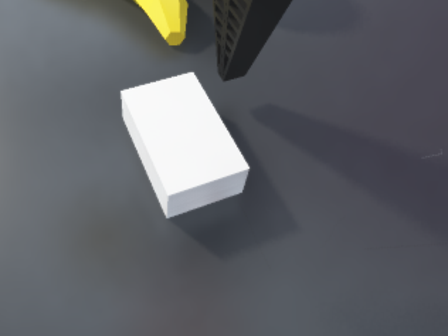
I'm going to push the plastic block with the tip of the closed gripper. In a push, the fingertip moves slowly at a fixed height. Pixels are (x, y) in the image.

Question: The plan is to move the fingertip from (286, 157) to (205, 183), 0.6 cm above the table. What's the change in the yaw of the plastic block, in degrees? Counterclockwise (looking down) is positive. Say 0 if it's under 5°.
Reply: -28

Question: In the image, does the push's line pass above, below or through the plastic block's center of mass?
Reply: Below it

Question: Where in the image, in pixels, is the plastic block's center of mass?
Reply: (180, 141)

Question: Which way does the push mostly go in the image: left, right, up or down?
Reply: left
